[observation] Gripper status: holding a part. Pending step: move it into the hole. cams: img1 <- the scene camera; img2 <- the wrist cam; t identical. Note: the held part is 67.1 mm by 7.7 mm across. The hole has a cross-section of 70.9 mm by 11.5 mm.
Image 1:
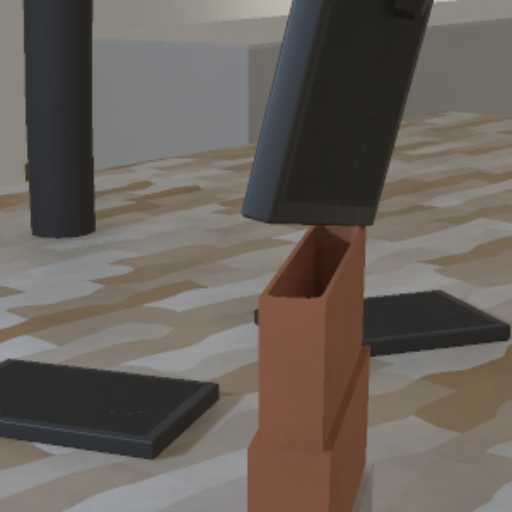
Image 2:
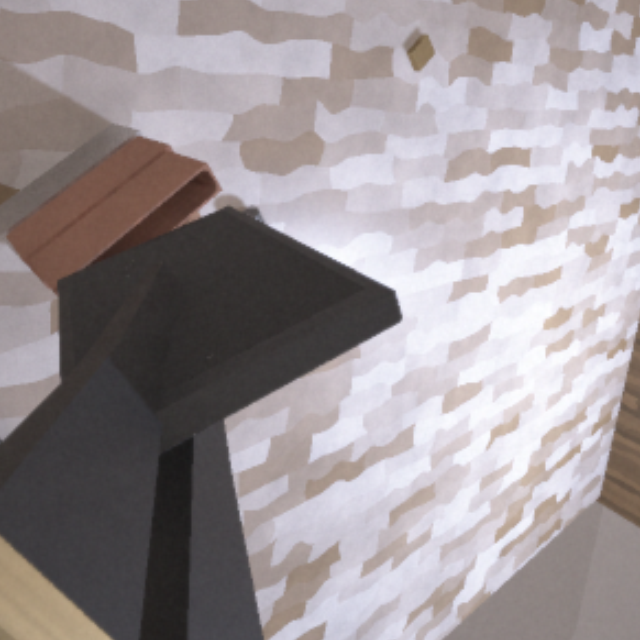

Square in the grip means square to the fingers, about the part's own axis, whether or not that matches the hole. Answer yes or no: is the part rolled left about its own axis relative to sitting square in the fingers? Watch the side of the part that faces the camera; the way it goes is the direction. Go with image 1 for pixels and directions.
Yes

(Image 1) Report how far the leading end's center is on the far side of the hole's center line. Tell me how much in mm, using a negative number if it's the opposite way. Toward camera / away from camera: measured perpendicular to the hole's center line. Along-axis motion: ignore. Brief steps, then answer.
Image 1: leading end at [312, 222], hole at [318, 257]
Image 2: leading end at [150, 249], hole at [144, 236]
Let g be the gap along the axis, d the offset away from image 1's camera, and s the offset to the right in image 1
s ≈ -1.5 mm
In image 1 it looks 8.1 mm out along the axis: 0.97 g + 0.24 d = 8.1
In image 2 it looks 2.8 mm across the axis (down is positive): 0.99 d - 0.17 s = 2.8
Solving: g = 7.7 mm, d = 2.6 mm
Answer: +2.6

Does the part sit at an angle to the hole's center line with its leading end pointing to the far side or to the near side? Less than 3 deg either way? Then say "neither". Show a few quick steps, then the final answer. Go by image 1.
If it were straight, the part would be seen about 78° from end-on
It's seen about 86° from end-on
Its rear end leans 86 - 78 = 8° to the far side, so its leading end points to the near side
Answer: Near side

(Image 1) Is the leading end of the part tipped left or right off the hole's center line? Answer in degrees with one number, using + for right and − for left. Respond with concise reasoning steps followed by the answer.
Leading end at [312, 222]
30 mm back along its center line: [346, 92]
If it were straight, that would be at [315, 89]
The difference has a component of 31.1 px right
At about 4.5 px/mm, that's 31.1 / 4.5 = 6.9 mm
Its rear end leans asin(6.9 / 30) = 13° that way, so its leading end points left
Answer: -13

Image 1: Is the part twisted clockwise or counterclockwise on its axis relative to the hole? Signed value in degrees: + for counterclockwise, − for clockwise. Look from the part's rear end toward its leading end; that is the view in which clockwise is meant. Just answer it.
-14

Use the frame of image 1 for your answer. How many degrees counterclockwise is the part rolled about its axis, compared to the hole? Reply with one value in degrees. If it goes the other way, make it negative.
-14
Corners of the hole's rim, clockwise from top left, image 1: [316, 224], [361, 225], [320, 298], [265, 296]
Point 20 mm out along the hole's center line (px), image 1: [320, 171]
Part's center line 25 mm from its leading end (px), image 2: [164, 269]
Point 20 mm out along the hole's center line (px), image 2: [168, 252]
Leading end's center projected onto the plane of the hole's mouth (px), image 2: [142, 243]
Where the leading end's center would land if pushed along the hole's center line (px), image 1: [311, 254]
